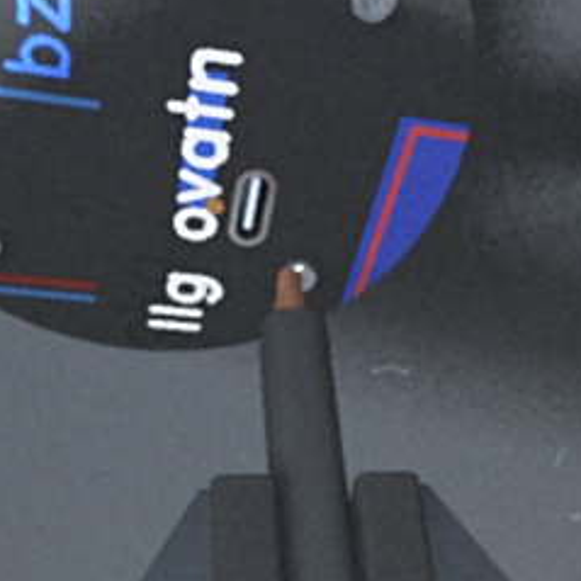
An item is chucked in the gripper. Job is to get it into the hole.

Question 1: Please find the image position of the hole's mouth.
(251, 209)
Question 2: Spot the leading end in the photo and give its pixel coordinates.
(287, 294)
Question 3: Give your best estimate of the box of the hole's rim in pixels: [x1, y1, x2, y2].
[235, 176, 269, 239]
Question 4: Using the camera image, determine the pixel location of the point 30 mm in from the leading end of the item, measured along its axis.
(310, 521)
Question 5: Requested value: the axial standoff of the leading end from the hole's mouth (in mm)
9.5 mm
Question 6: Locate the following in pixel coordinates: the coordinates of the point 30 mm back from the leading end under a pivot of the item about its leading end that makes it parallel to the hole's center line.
(308, 521)
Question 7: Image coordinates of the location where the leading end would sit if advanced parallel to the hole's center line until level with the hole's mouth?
(282, 235)
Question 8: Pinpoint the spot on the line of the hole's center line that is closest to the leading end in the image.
(256, 269)
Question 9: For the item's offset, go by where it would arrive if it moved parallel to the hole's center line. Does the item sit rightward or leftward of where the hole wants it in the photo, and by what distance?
Rightward, 3.2 mm
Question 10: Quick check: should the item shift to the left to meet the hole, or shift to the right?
It should shift to the left.
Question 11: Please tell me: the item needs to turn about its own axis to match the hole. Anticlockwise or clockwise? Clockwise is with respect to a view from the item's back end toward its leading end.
Clockwise
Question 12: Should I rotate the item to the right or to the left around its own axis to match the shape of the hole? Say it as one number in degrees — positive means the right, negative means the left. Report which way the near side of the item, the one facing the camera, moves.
7.7
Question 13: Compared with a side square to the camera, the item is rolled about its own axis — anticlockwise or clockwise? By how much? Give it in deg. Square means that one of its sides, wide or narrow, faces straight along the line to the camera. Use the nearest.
Clockwise, 7.6°
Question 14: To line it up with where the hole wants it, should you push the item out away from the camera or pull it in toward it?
Pull in
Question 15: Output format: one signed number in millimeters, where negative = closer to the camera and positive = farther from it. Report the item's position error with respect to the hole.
4.0
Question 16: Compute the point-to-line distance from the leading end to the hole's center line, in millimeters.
5.2 mm
